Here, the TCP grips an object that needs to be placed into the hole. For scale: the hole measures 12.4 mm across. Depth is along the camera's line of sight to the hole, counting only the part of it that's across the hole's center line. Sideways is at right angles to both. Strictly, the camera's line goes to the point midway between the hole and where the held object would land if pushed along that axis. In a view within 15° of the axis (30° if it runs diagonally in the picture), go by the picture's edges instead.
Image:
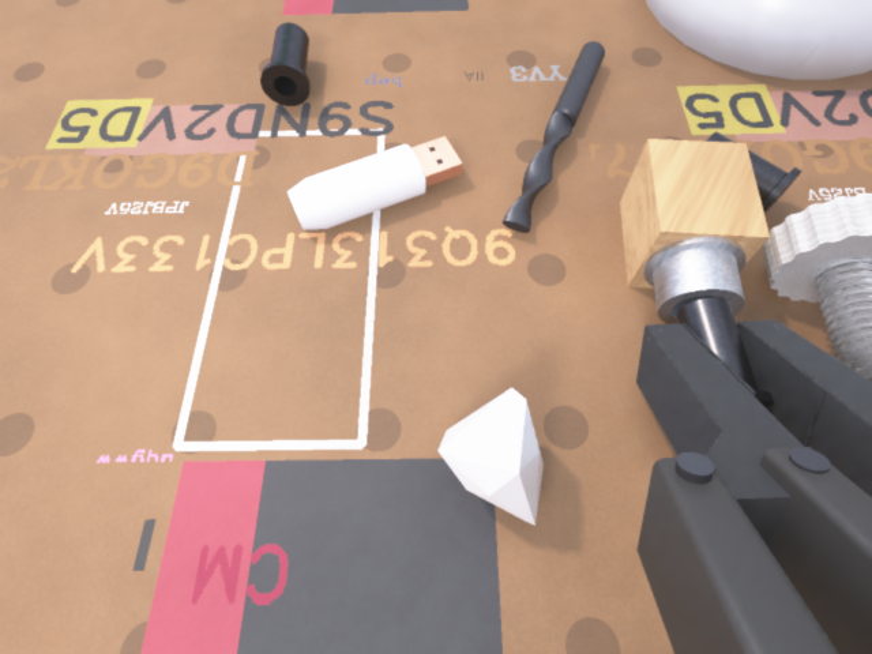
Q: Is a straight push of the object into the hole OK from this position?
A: Not yet. Tilt the object's tail end 6 deg left and 4 deg closer to the camera, pivoting on its tip. Shift the object 1.1 mm farther from the camera. Then push it straight in.

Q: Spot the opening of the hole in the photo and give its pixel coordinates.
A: (699, 309)

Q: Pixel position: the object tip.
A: (702, 309)

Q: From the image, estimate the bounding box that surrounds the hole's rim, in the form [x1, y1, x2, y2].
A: [670, 295, 730, 321]

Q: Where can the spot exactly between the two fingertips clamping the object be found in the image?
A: (704, 353)

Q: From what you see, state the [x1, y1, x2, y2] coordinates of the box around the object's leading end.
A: [676, 297, 729, 321]

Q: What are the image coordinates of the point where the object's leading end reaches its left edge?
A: (676, 316)

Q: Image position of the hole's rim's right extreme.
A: (730, 304)

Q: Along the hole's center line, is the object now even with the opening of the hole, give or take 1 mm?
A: yes

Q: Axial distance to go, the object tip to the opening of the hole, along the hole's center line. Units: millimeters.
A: 0.8 mm

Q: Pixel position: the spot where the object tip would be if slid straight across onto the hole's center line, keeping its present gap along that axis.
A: (700, 312)

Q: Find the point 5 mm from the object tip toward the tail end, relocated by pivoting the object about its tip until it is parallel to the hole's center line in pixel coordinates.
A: (705, 329)

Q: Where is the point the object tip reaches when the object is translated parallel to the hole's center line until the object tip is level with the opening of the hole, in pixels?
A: (701, 306)
